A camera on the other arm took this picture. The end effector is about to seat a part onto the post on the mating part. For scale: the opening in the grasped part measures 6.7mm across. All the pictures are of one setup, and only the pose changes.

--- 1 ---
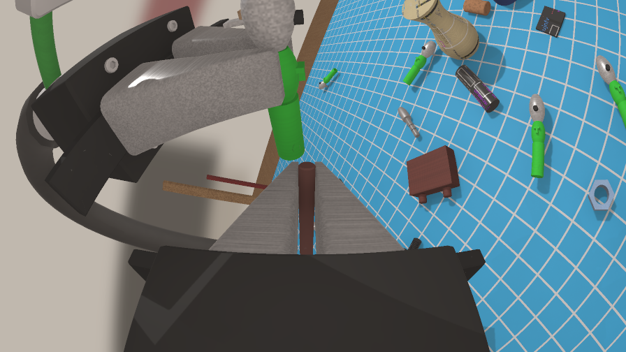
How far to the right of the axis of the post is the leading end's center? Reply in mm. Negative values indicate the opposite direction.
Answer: -5.8
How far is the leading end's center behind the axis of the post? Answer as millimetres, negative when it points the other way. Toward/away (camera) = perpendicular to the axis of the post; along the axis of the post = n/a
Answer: 7.4
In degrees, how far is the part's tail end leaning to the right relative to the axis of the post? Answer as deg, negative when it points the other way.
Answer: -5
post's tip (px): (306, 164)
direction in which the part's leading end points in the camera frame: [0.08, 0.62, 0.78]
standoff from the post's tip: 2.3 mm

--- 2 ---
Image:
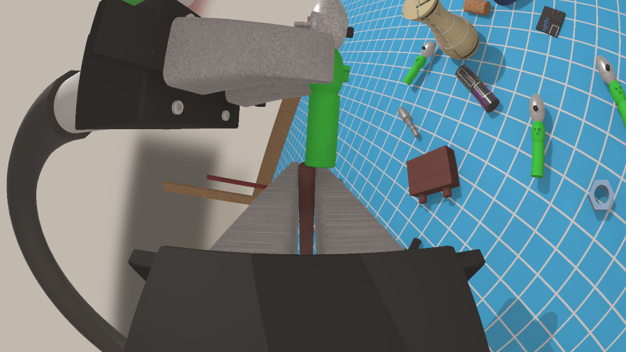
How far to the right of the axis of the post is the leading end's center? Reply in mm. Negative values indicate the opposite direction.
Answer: 4.7
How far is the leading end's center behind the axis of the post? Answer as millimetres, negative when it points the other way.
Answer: -4.5
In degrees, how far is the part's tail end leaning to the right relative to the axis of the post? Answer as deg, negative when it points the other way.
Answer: 3
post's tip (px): (306, 164)
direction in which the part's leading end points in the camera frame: [-0.06, 0.98, 0.18]
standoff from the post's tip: 2.0 mm

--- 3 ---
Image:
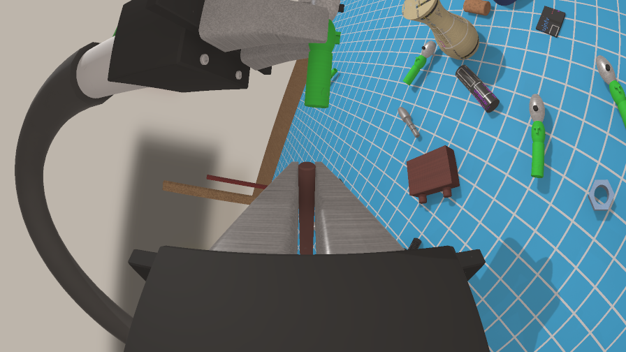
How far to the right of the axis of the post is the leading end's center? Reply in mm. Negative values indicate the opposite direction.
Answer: 3.4
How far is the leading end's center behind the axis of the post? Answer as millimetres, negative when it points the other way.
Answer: 24.2
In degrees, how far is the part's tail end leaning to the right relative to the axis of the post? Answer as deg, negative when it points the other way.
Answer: 4
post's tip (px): (306, 164)
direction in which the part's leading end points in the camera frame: [-0.08, 0.97, 0.22]
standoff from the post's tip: 16.1 mm

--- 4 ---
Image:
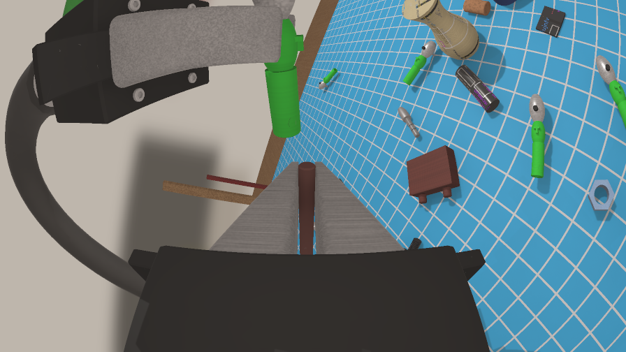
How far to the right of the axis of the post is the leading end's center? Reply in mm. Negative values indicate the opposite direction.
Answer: -7.2
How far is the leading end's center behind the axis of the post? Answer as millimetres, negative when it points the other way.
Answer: 8.8
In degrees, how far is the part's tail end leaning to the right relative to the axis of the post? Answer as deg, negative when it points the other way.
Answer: -3
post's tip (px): (306, 164)
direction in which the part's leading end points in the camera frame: [0.05, 0.74, 0.67]
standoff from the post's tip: 10.2 mm

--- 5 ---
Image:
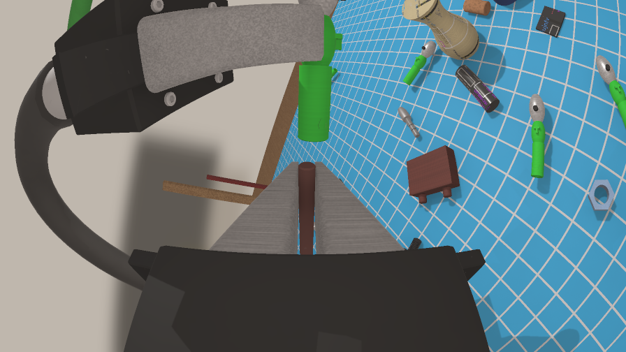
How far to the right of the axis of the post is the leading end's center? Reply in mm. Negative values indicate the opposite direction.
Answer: 2.1
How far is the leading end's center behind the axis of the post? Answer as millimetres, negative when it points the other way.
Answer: -0.4
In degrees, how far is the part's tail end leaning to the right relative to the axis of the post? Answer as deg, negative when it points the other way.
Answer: 1
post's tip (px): (306, 164)
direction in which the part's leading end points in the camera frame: [-0.03, 0.90, 0.44]
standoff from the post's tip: 10.8 mm

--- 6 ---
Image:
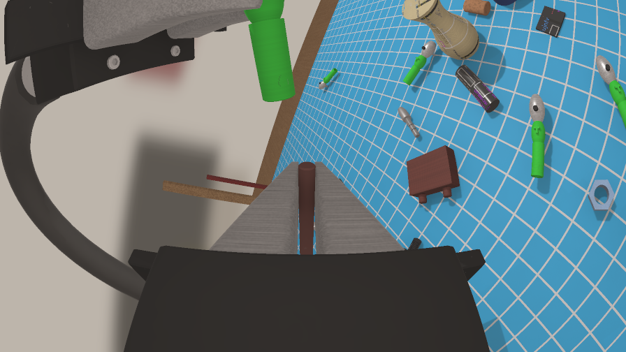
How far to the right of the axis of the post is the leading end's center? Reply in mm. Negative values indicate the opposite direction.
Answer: -9.0
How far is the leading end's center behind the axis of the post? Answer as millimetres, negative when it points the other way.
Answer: -1.0
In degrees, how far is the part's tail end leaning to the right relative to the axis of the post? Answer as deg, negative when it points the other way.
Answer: -8
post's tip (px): (306, 164)
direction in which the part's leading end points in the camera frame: [0.12, 0.80, 0.59]
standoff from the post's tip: 25.5 mm

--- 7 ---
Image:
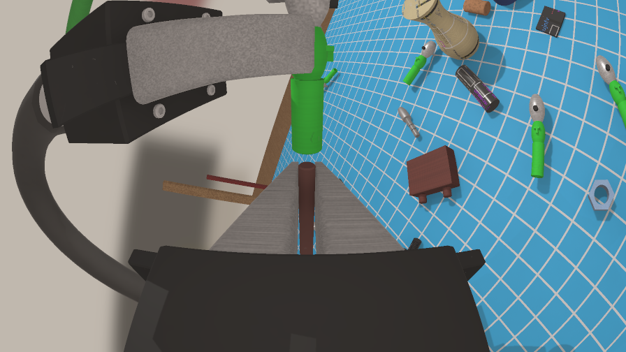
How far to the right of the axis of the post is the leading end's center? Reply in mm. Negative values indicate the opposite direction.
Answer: 0.0
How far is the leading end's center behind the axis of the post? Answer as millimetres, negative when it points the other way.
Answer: 0.0
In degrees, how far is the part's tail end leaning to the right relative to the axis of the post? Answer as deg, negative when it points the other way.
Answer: 0
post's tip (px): (306, 164)
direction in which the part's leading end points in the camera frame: [0.00, 0.85, 0.53]
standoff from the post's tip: 6.6 mm

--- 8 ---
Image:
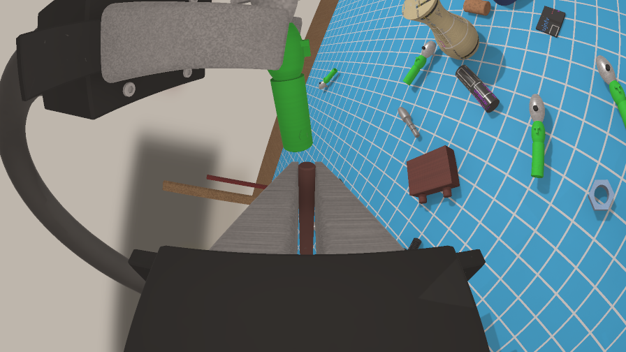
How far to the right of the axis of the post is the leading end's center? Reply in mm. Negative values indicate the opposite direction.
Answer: -3.1
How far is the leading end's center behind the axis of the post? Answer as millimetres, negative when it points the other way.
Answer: 0.7
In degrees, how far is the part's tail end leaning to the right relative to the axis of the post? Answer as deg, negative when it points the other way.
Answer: -7
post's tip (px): (306, 164)
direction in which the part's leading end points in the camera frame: [0.12, 0.78, 0.62]
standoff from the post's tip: 7.8 mm
